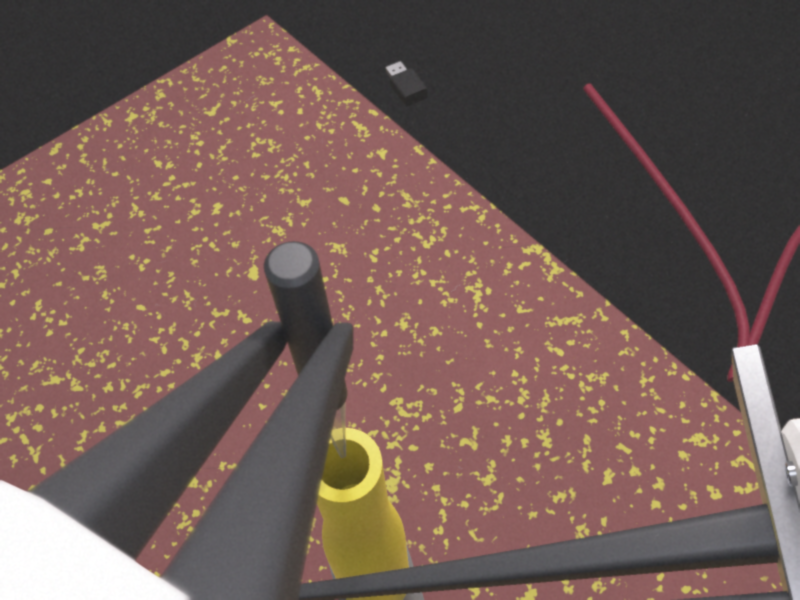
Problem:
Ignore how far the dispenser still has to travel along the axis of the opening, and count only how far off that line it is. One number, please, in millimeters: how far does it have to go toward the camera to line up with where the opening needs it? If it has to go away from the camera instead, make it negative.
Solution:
+1.4 mm
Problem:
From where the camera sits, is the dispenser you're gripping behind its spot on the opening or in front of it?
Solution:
Behind
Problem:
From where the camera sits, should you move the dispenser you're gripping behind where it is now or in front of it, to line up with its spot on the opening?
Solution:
In front
